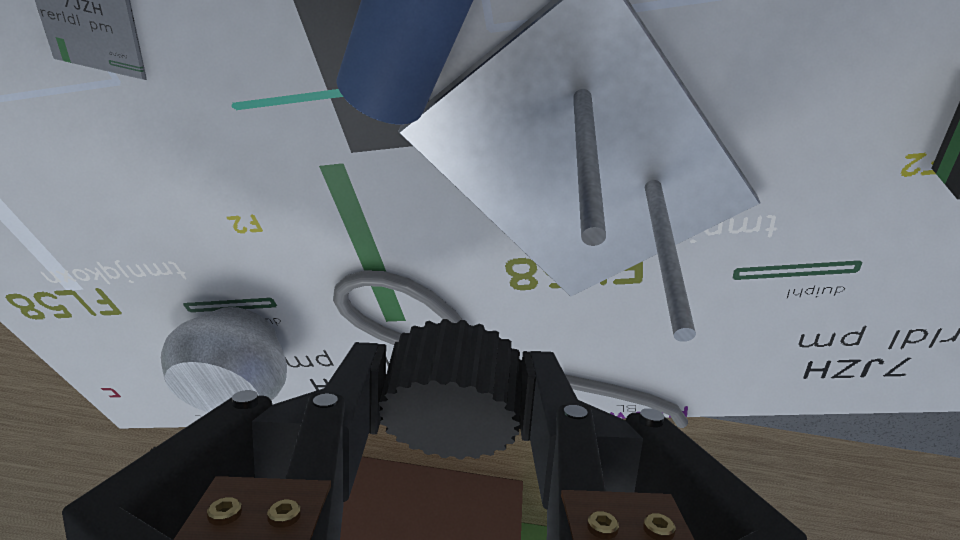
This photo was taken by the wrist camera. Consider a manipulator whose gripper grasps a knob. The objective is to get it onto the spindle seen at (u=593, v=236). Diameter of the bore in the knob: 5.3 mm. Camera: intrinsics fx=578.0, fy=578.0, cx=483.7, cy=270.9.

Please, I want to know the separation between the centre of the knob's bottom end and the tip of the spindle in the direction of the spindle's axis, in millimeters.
0.4
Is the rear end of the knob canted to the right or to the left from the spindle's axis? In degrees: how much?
1° left
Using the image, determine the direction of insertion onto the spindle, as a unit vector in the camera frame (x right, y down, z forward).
[0.08, -0.69, 0.72]
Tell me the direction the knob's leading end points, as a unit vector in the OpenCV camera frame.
[0.10, -0.69, 0.72]
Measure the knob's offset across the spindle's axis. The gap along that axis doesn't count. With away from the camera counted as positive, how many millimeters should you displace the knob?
-45.0 mm
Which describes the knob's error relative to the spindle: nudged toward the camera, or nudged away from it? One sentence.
It's nudged away from the camera.
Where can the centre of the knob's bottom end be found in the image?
(457, 362)
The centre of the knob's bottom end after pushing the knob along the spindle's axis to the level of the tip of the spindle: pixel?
(457, 361)
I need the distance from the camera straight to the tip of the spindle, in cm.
12.0 cm
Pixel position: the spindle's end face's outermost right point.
(606, 237)
